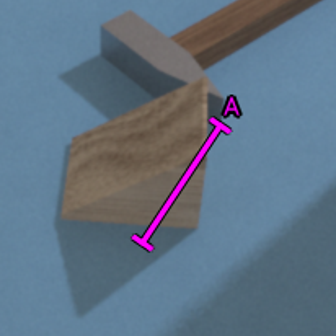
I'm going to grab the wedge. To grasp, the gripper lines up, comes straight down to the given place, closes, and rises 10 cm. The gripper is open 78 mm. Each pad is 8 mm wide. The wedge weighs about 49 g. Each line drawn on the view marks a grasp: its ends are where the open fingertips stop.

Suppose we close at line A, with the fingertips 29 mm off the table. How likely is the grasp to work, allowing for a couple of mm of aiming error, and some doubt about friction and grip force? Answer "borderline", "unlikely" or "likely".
unlikely
